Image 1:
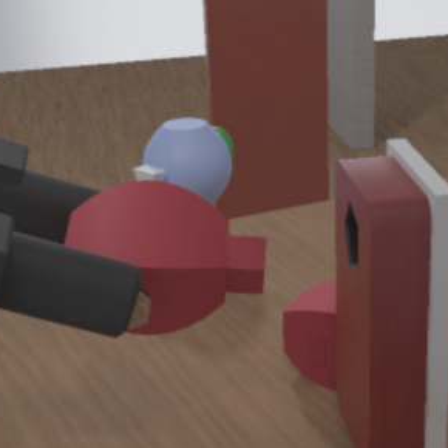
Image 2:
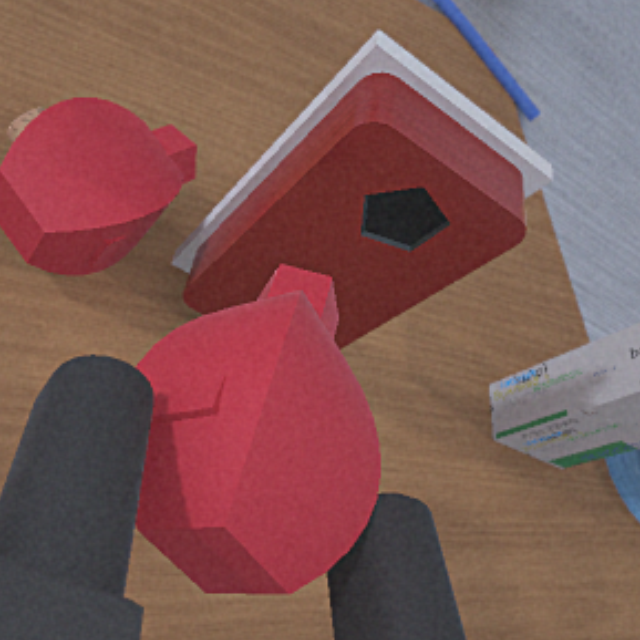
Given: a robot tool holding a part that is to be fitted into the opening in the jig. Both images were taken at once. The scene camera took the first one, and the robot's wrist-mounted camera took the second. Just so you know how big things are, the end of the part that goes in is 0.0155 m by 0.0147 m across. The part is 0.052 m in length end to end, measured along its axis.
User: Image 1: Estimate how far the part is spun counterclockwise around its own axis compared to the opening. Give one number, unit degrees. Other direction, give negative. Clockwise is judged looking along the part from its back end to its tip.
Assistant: -25
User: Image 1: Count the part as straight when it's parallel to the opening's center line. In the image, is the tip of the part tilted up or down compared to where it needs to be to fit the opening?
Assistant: down
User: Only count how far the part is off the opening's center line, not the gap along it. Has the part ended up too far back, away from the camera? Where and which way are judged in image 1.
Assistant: Yes
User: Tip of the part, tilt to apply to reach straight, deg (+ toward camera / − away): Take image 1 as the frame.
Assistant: -6°
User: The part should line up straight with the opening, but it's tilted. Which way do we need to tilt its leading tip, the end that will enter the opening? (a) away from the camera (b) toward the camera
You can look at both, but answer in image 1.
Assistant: a
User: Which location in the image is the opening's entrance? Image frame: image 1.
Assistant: (351, 237)
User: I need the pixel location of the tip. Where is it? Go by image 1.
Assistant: (264, 264)
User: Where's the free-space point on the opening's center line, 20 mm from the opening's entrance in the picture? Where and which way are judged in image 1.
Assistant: (273, 243)
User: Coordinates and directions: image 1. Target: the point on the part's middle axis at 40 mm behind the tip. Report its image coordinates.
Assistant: (115, 255)
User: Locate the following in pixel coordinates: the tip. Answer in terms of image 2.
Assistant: (301, 295)
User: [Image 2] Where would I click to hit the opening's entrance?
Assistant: (401, 219)
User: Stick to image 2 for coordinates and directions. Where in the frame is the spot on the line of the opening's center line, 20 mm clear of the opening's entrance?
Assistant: (394, 299)
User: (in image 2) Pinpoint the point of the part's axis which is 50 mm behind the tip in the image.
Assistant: (219, 546)
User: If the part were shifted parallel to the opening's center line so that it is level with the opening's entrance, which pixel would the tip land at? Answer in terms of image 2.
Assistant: (316, 215)
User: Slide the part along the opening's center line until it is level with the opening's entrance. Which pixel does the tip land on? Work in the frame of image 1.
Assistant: (341, 257)
